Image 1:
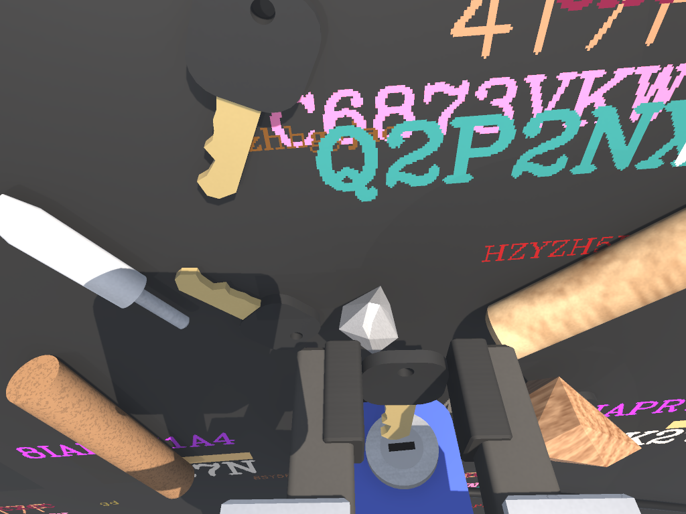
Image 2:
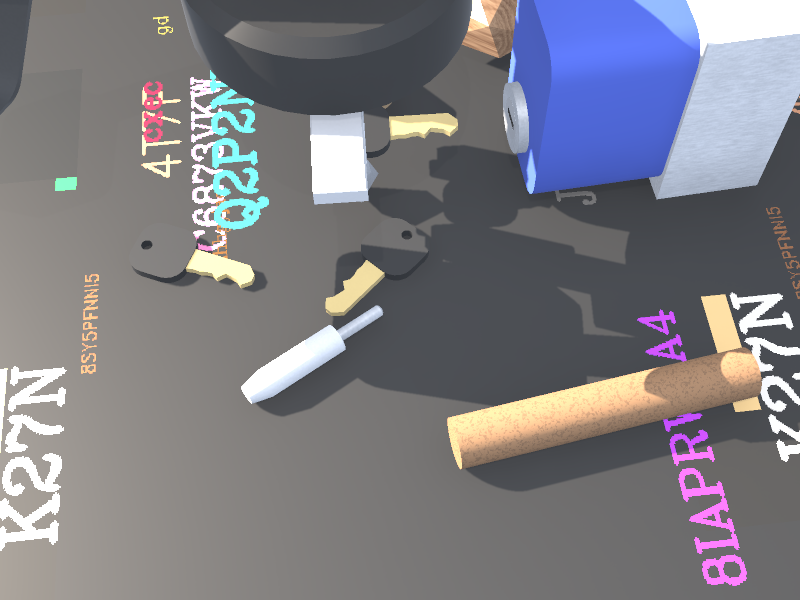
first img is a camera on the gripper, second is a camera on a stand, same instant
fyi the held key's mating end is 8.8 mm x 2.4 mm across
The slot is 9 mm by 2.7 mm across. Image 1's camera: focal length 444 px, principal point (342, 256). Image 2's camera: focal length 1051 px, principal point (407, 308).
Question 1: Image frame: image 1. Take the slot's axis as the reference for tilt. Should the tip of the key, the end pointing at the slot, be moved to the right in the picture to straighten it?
Yes
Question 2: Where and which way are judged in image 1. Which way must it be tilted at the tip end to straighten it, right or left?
right
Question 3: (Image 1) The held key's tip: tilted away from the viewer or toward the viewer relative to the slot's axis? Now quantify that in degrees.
1° toward
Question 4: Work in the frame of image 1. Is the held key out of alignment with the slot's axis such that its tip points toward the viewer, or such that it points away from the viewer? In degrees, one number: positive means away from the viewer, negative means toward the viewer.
-1
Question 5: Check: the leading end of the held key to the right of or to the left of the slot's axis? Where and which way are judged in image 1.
Left
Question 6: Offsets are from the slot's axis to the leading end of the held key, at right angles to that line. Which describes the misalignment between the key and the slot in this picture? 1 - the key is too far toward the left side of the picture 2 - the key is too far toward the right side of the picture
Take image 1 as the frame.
1
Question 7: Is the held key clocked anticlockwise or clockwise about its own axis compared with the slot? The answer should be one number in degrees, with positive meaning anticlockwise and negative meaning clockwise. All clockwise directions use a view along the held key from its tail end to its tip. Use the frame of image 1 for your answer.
-2
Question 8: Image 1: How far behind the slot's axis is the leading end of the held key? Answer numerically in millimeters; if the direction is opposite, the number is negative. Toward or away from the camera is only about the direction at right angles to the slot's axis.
-4.2
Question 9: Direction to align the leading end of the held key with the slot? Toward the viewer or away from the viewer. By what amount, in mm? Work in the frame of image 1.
4.2 mm away
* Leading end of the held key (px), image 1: (393, 435)
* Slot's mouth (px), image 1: (401, 446)
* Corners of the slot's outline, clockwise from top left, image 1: (388, 443), (414, 441), (415, 449), (389, 451)
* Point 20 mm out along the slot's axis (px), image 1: (400, 422)
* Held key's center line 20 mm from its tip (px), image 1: (398, 405)
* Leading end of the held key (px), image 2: (457, 124)
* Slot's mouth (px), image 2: (510, 118)
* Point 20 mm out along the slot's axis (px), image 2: (455, 125)
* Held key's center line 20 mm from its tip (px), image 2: (400, 128)
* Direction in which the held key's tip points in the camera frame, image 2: [1.00, -0.07, 0.03]
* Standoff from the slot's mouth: 19.9 mm
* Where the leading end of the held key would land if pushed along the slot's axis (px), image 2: (513, 117)
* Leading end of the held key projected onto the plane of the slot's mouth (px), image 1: (395, 459)
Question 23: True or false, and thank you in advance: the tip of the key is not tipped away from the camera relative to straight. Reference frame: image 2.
True
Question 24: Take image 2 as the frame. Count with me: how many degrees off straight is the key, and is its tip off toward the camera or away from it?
4 degrees, toward the camera.
